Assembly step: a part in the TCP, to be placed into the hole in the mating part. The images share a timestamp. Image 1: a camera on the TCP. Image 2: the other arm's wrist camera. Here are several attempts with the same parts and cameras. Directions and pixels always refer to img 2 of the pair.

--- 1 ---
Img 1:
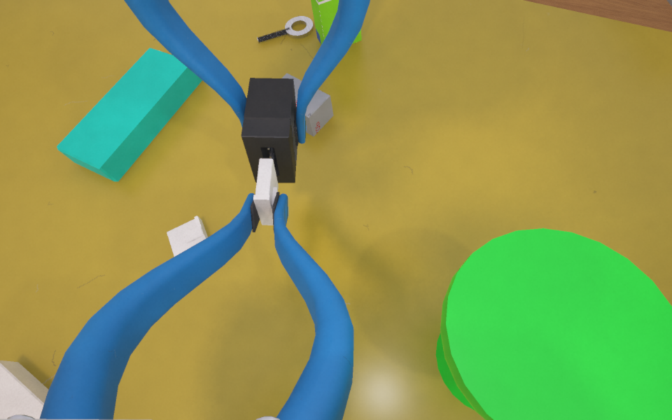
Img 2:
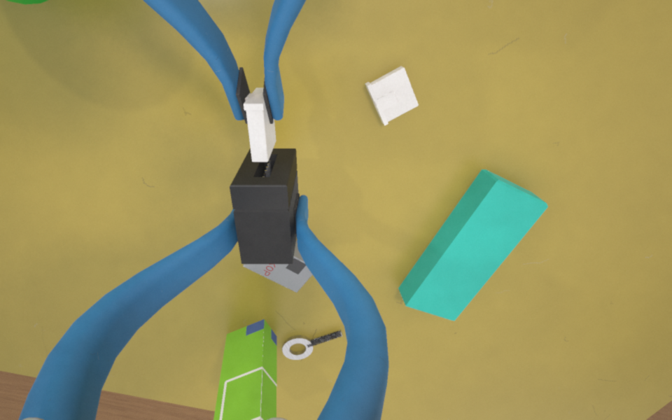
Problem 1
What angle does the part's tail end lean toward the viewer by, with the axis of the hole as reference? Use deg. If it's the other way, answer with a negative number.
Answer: 0.0
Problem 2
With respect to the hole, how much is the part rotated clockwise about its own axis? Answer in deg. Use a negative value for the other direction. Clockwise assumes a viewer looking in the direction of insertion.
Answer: 0.0
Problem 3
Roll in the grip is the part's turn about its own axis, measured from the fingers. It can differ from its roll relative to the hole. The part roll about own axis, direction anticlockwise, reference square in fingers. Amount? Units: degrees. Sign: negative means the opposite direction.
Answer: 0.0
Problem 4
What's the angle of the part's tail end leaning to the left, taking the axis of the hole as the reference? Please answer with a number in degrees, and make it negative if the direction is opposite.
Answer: 0.0
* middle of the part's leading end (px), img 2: (264, 151)
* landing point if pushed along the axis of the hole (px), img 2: (266, 164)

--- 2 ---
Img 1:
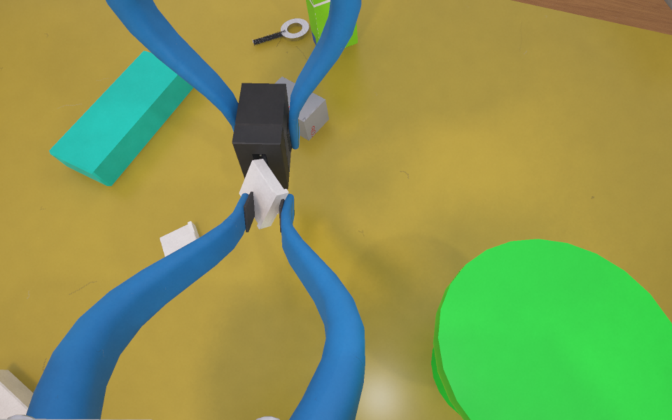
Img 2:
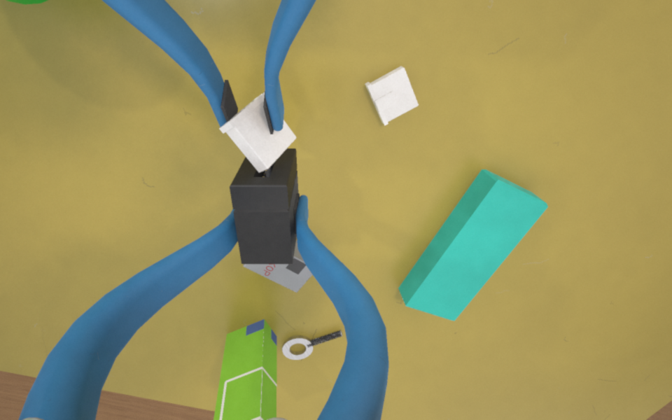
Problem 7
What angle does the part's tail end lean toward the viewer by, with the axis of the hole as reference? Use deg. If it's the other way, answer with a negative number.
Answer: -9.3
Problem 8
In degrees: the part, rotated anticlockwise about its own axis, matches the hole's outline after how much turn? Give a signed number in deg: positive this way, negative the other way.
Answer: 28.5
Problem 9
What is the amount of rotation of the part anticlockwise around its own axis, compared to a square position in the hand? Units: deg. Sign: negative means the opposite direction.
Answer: -29.4
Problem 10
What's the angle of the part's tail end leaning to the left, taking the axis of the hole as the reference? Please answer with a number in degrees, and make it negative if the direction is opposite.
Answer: 32.8
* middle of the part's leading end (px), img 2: (278, 154)
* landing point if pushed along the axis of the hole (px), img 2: (279, 164)

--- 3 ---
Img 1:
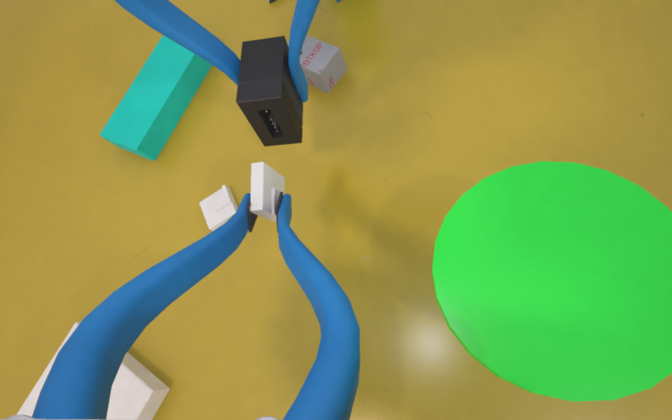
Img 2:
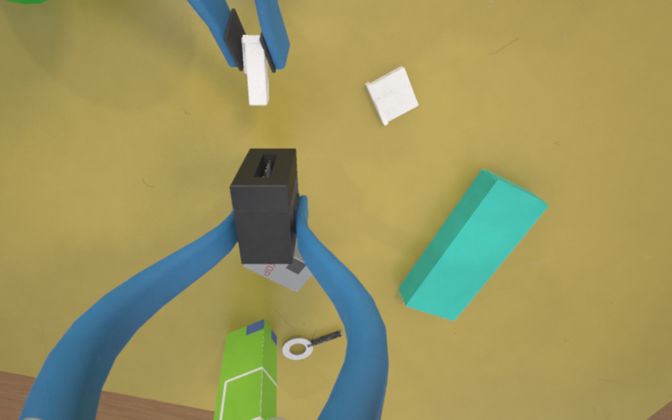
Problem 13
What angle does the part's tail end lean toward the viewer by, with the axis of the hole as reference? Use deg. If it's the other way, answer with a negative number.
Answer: -8.7
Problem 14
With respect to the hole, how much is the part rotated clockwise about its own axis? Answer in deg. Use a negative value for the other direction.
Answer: -7.0
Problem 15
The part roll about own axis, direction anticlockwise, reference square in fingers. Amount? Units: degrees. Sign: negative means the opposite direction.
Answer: 17.3
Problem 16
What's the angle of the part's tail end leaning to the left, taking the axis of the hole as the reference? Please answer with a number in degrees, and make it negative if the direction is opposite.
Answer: -2.0
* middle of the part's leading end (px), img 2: (260, 102)
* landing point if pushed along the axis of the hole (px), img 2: (266, 164)

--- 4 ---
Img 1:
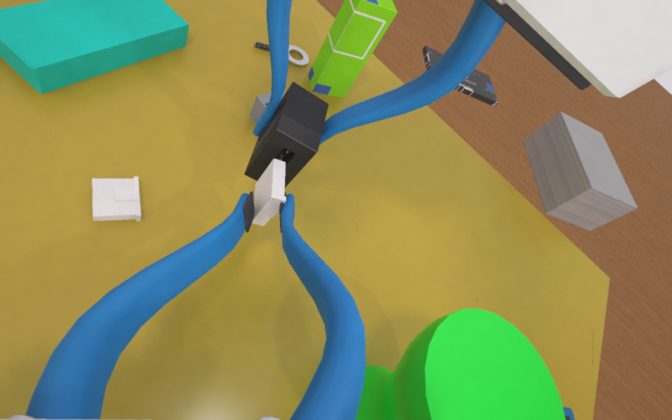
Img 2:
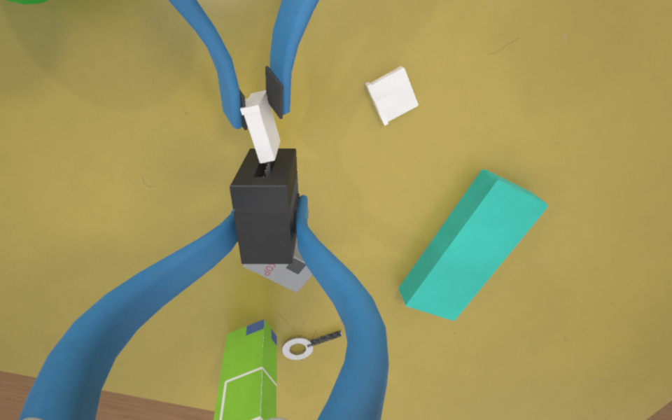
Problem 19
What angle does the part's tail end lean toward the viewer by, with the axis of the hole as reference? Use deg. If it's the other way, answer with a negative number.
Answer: -2.4
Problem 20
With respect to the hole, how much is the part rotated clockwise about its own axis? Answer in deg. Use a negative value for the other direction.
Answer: -1.7
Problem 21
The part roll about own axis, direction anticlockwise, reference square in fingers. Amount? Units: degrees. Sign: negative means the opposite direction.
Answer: -29.9
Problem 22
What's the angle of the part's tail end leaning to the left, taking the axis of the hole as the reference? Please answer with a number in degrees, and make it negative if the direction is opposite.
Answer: 11.5
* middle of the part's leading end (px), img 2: (270, 151)
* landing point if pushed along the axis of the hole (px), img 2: (271, 161)
